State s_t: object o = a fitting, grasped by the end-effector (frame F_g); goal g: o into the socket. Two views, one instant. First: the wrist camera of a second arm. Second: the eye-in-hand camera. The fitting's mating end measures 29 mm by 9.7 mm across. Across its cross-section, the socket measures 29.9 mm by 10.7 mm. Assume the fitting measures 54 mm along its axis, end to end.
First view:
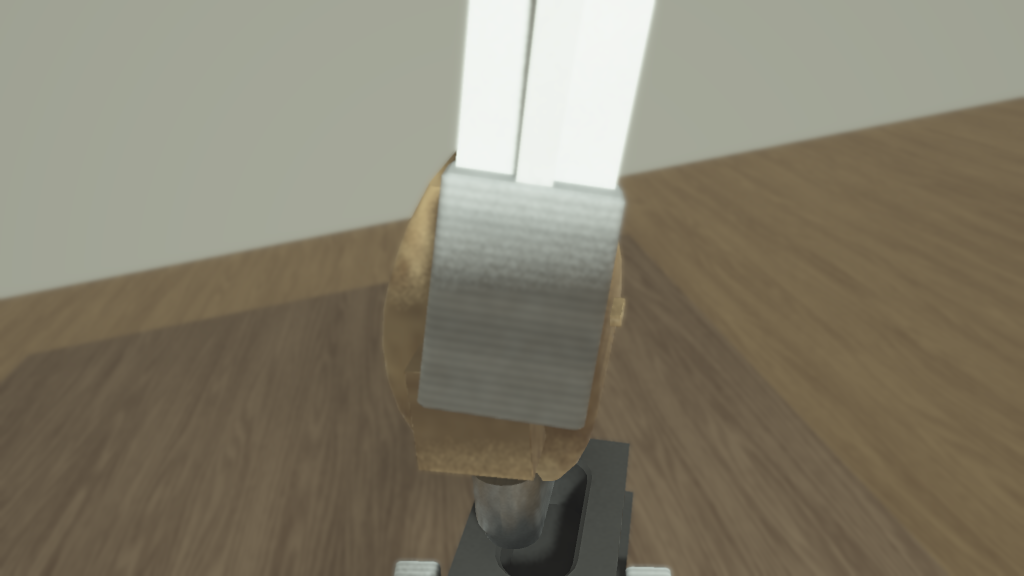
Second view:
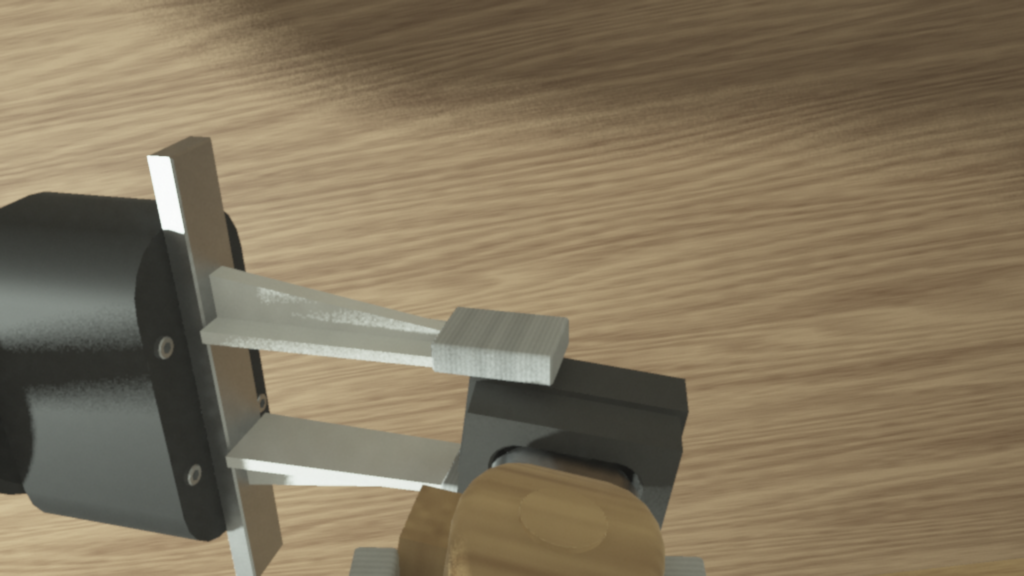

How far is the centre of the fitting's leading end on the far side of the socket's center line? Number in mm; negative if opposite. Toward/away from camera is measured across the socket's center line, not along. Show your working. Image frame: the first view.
The first view: tip at [525, 492], socket at [546, 511]
The second view: tip at [566, 473], socket at [565, 478]
Let g be the gap along the axis, d the offset away from the first view's camera, and s the offset to the right in the first view
s ≈ -3.5 mm
In the first view it looks 2.5 mm out along the axis: 0.78 g + 0.63 d + 0.01 s = 2.5
In the second view it looks 0.3 mm across the axis (right is positive): 1.0 d + 0.05 s = 0.3
Solving: g = 2.9 mm, d = 0.5 mm
So: 0.5
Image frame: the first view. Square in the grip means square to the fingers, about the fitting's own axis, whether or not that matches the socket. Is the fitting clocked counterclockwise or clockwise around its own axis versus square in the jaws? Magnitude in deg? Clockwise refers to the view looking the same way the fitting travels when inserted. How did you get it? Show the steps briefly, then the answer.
Across its tip, its midline runs from [499, 490] to [551, 495]
Square in the fingers, that would run from [498, 493] to [551, 492]
So it's rolled about 9° clockwise
So: Clockwise, 9°
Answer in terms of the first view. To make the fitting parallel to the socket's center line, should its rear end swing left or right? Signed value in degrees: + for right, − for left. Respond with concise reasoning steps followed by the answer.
Tip at [525, 492]
10 mm back along its center line: [521, 440]
If it were straight, that would be at [527, 439]
The difference has a component of 5.5 px left
At about 6.66 px/mm, that's 5.5 / 6.66 = 0.8 mm
Its rear end leans asin(0.8 / 10) = 5° that way, so its tip points right
So: 5
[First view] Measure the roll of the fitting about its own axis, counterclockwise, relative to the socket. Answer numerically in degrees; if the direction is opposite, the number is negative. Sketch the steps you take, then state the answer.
Across its tip, its midline runs from [499, 490] to [551, 495]
Matched to the socket, that would run from [499, 490] to [551, 494]
So it's rolled about 1° clockwise
So: -1
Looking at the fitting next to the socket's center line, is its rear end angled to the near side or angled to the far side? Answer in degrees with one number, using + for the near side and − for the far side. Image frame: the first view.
2
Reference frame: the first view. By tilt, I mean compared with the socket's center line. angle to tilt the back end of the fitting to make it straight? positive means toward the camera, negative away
-2°
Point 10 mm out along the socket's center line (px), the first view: [549, 458]
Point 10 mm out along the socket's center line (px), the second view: [561, 512]
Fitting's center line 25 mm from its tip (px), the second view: [551, 558]
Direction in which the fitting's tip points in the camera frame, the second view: [0.16, -0.38, 0.91]
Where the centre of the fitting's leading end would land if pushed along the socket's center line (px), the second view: [567, 464]
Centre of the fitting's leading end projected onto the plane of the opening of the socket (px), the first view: [524, 508]
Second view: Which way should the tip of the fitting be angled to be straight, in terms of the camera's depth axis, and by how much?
Toward the camera, 5°
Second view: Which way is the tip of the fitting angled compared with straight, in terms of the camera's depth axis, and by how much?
Away from the camera, 5°
